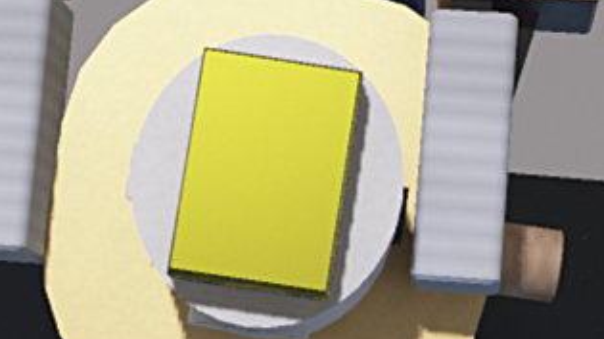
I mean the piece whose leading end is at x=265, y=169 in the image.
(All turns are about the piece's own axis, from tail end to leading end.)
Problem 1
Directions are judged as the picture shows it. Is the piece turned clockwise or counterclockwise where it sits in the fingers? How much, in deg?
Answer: 4° clockwise

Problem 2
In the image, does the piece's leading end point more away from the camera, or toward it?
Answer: Toward
